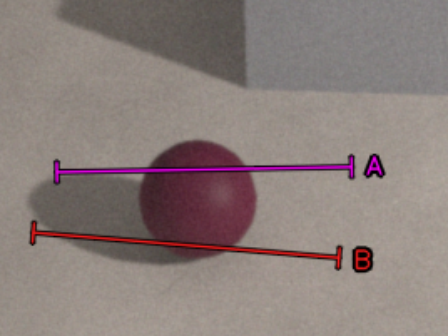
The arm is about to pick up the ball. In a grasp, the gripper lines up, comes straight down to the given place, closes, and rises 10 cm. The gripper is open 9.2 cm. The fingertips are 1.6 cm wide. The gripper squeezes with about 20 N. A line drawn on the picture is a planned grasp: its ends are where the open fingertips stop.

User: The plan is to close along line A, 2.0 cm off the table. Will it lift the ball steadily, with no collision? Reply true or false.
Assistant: true
